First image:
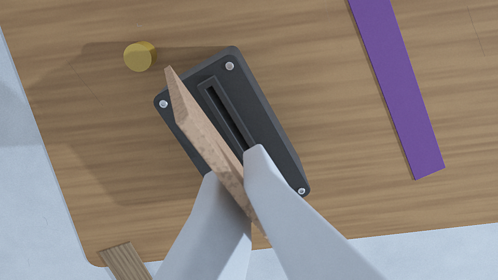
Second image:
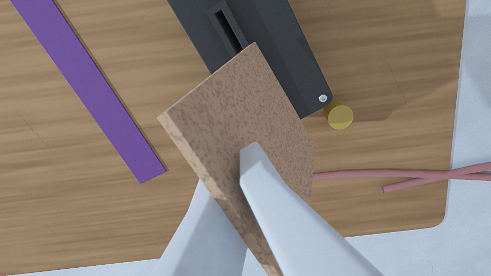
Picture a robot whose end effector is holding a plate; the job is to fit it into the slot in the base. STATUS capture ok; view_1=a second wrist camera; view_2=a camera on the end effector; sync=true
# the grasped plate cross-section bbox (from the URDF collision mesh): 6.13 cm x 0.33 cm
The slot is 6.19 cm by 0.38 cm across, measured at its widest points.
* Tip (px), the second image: x=284, y=97
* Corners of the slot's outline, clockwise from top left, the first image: x=205, y=89, x=211, y=85, x=269, y=180, x=263, y=183
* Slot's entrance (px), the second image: x=249, y=68
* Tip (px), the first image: x=204, y=118
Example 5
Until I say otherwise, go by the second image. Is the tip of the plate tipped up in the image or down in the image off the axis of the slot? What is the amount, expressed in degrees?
3 deg up
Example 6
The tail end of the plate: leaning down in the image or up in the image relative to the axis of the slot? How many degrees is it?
3 deg down
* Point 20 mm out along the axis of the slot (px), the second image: x=250, y=76
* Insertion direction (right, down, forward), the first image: [-0.01, -0.37, 0.93]
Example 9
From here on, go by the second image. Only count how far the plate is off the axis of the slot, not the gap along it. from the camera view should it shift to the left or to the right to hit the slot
to the left
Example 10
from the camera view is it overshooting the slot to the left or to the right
to the right
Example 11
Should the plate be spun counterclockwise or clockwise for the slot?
Clockwise
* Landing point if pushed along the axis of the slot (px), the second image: x=282, y=93
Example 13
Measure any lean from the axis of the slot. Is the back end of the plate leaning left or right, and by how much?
Left, 14°
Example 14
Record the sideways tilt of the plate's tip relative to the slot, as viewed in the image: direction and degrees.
Right, 14°
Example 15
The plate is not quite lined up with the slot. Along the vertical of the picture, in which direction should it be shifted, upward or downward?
Upward
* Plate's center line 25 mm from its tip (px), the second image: x=276, y=114
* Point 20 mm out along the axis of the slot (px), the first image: x=238, y=151
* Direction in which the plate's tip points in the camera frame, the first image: [-0.25, -0.30, 0.92]
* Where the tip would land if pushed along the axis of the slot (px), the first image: x=205, y=113
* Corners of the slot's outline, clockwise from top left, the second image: x=214, y=13, x=221, y=9, x=280, y=117, x=274, y=120
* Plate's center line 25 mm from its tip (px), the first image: x=211, y=132
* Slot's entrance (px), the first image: x=238, y=137
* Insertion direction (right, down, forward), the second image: [-0.01, -0.37, 0.93]
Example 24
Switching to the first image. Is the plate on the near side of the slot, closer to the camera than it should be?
Yes
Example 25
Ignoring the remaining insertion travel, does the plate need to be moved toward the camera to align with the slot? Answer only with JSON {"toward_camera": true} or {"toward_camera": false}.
{"toward_camera": false}
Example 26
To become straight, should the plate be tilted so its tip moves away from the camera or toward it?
It should be tilted so its tip moves toward the camera.
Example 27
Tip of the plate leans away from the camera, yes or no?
Yes
